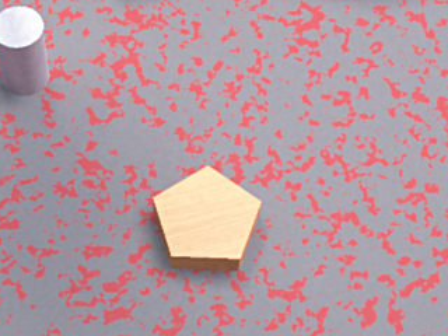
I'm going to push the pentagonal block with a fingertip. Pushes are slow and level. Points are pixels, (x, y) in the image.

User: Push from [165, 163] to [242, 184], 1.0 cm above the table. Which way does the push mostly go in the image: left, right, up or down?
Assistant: right

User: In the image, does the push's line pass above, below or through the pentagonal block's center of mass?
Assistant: Above it

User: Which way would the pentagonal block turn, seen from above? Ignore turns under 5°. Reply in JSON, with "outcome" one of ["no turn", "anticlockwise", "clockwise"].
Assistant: {"outcome": "clockwise"}
